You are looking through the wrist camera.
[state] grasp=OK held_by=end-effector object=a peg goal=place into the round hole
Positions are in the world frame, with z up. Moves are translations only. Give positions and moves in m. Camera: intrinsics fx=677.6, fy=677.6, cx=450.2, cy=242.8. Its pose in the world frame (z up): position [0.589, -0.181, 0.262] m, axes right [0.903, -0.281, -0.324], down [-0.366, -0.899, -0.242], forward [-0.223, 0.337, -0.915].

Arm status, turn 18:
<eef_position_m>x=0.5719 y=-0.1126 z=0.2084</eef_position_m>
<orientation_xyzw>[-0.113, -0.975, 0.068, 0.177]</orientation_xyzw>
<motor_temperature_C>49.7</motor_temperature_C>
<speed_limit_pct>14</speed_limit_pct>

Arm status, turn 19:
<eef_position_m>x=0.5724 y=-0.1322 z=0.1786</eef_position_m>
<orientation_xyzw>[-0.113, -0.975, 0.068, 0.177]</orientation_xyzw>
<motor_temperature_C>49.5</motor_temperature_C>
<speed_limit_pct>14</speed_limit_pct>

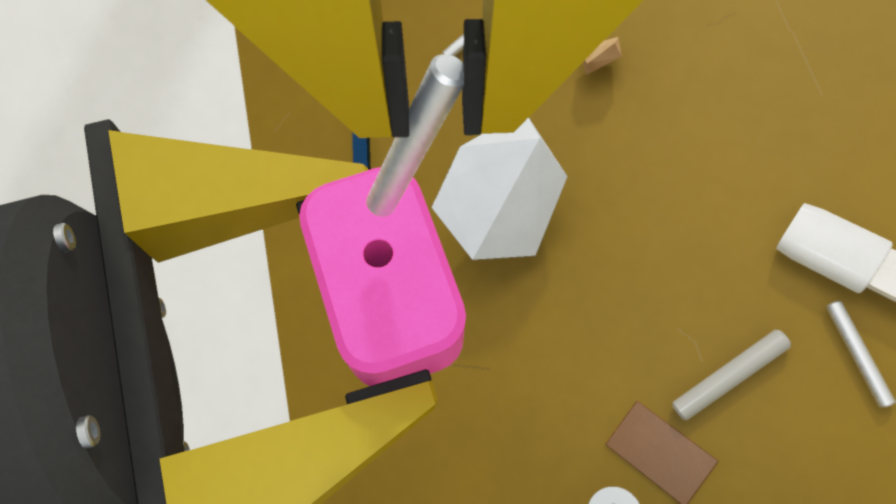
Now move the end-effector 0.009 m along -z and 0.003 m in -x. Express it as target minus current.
x=-0.0030 y=0.0000 z=-0.0090

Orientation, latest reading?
[-0.113, -0.975, 0.068, 0.177]

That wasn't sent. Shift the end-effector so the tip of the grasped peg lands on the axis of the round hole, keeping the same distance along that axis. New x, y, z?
x=0.5700 y=-0.1365 z=0.1795

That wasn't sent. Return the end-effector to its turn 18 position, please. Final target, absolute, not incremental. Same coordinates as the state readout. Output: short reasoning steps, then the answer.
Now at x=0.5724 y=-0.1322 z=0.1786
Move by x=-0.0005 y=0.0196 z=0.0298
x: 0.5724 - 0.0005 = 0.5719
y: -0.1322 + 0.0196 = -0.1126
z: 0.1786 + 0.0298 = 0.2084
Final answer: x=0.5719 y=-0.1126 z=0.2084
